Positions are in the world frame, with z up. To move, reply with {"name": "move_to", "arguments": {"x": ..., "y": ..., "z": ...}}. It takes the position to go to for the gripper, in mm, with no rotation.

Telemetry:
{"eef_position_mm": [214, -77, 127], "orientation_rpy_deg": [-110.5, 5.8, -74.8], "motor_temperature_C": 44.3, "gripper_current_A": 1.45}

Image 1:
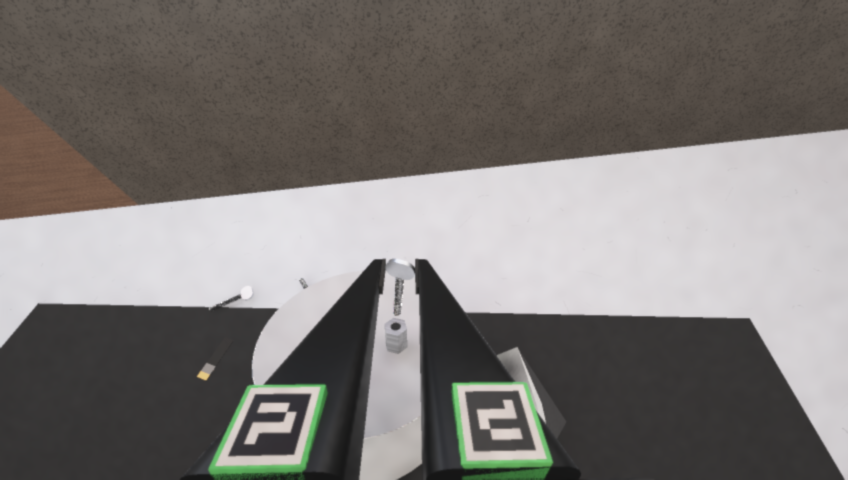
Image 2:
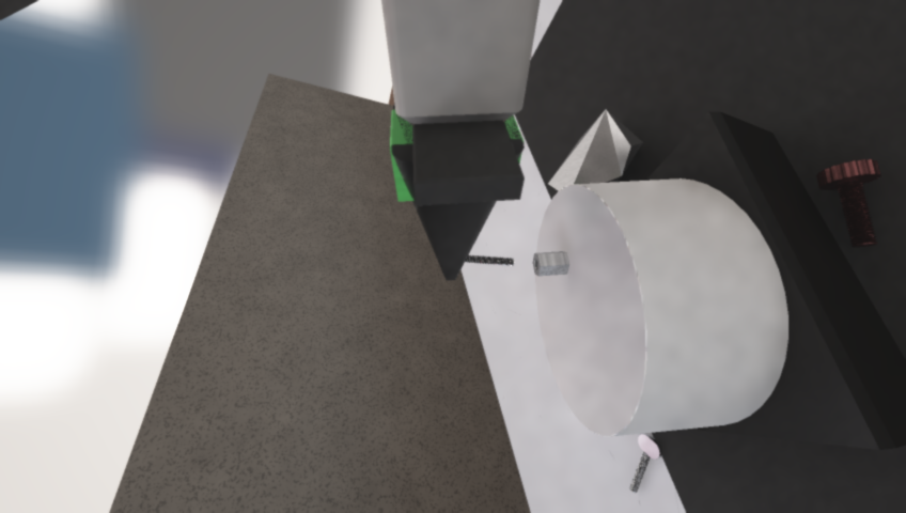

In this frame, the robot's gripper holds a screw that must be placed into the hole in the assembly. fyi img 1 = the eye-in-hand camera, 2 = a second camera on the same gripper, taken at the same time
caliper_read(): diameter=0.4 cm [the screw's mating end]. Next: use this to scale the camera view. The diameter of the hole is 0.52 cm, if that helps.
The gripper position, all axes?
[214, -77, 127]
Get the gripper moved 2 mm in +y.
{"name": "move_to", "arguments": {"x": 214, "y": -75, "z": 127}}
